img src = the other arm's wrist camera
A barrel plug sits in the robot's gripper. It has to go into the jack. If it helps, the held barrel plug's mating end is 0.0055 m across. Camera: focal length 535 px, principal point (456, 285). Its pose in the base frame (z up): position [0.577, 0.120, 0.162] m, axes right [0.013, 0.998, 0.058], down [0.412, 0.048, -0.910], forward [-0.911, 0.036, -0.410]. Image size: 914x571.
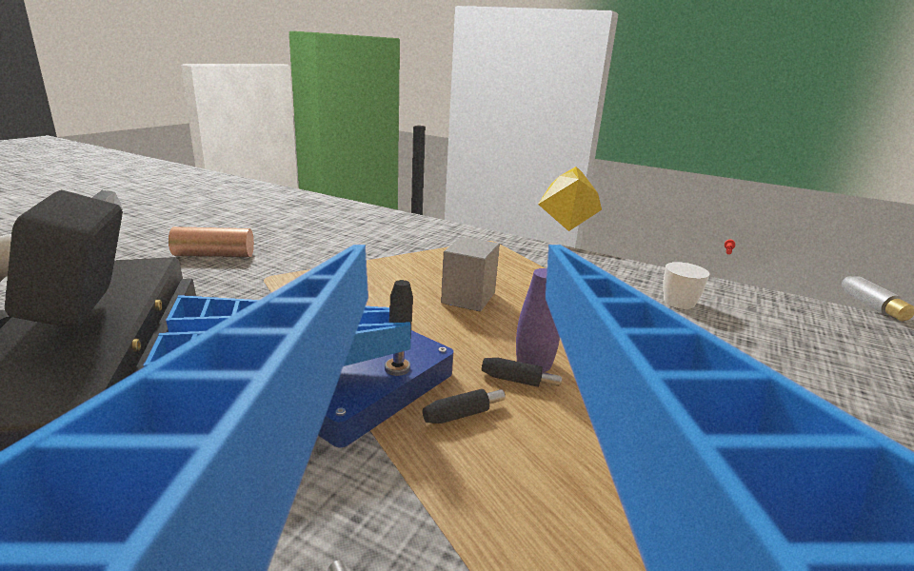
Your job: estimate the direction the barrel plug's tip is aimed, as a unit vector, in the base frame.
[0.03, -0.02, -1.00]

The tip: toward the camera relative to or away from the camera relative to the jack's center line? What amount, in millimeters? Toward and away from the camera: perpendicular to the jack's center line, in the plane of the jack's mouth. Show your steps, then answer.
Tip at (398, 361), jack at (397, 364)
Gap along the axis ≈ 1.3 mm
Pushed straight in, it lands at (398, 363)
Its miss has a component of 0.1 px away from the camera
Scale that way ≈ 1.11 px/mm
Offset = 0.1 / 1.11 = 0.1 mm
Answer: 0.1 mm away

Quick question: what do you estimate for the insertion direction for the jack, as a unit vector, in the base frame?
[0.00, 0.00, -1.00]

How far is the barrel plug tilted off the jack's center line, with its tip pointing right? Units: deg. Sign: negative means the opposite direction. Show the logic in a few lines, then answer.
Tip at (398, 361)
30 mm back along its center line: (401, 306)
If it were straight, that would be at (399, 307)
The difference has a component of 1.7 px right
At about 2.14 px/mm, that's 1.7 / 2.14 = 0.8 mm
Its upper end leans asin(0.8 / 30) = 2° that way, so its tip points left
Answer: -2

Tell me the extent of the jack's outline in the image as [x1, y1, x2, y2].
[391, 360, 403, 367]

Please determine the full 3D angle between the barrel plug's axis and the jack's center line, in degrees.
2
